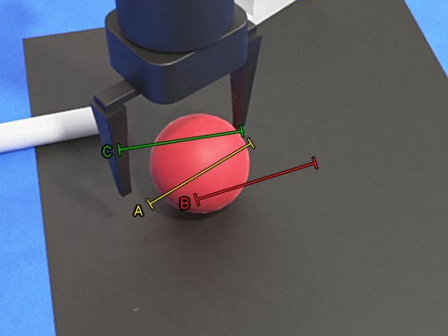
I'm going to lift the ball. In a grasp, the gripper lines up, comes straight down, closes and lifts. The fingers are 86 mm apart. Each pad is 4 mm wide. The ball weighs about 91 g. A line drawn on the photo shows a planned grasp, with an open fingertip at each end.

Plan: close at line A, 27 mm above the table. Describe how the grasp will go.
It's held firmly, and lifts cleanly.
